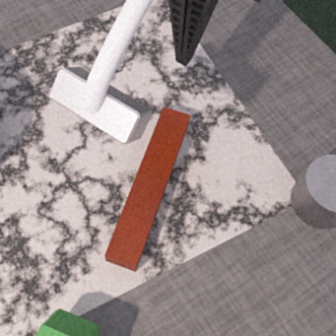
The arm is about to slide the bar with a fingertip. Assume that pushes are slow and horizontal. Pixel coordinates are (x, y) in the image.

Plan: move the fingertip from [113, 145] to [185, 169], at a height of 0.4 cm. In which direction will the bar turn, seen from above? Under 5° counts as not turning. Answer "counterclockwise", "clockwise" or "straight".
clockwise
